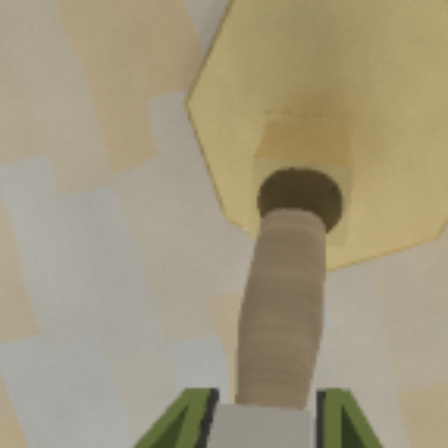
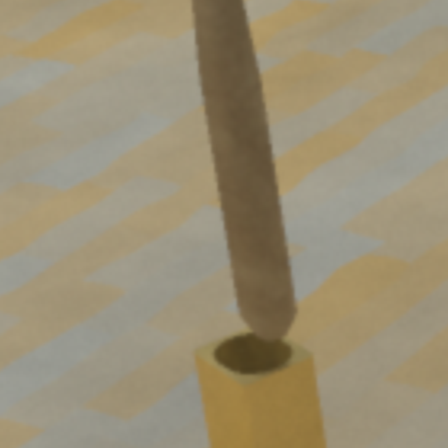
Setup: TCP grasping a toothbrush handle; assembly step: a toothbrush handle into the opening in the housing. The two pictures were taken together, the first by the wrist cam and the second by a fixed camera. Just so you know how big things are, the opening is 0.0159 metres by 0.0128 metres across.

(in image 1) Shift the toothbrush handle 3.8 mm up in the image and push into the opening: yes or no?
Yes. It's already straight, so go ahead.
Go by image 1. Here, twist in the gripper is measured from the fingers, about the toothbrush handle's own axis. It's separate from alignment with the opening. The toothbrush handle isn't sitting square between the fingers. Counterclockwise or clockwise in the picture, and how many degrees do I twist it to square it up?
Counterclockwise, 5°
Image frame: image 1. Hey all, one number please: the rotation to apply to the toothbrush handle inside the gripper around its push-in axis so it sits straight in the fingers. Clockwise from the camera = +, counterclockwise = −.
-5°
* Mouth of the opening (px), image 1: (300, 203)
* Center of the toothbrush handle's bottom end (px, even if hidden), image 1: (293, 228)
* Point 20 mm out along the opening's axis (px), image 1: (296, 233)
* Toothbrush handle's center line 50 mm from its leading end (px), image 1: (281, 323)
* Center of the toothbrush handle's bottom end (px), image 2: (271, 331)
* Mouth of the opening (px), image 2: (252, 353)
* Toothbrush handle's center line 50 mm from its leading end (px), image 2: (230, 79)
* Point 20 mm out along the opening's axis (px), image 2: (236, 255)
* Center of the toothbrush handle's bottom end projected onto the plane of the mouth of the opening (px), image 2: (273, 346)
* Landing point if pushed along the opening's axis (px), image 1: (293, 224)
